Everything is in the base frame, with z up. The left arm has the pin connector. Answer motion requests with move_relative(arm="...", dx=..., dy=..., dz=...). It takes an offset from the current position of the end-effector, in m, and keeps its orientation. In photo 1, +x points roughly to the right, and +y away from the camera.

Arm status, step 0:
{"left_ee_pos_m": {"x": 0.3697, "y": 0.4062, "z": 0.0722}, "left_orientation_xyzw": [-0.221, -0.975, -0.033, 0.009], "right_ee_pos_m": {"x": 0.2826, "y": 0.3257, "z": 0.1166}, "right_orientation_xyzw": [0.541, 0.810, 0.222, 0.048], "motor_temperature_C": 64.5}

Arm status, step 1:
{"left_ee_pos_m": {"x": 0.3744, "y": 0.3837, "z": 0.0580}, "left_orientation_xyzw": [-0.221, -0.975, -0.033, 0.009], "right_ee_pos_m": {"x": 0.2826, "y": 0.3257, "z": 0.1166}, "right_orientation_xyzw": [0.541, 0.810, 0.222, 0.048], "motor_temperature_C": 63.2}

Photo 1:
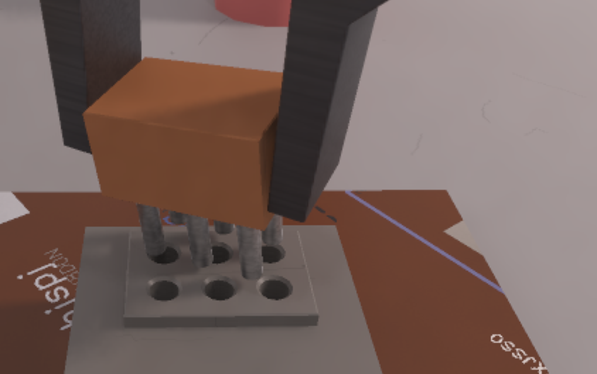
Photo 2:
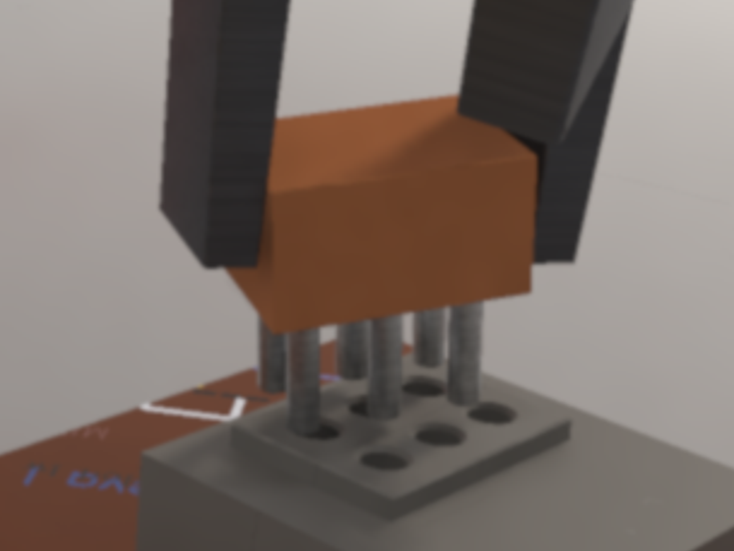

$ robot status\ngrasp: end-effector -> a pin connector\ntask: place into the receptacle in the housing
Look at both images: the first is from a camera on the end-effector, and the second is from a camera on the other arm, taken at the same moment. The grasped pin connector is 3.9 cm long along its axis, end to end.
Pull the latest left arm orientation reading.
[-0.221, -0.975, -0.033, 0.009]

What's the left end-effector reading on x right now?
0.3744

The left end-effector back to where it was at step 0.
move_relative(arm="left", dx=-0.0047, dy=0.0225, dz=0.0142)
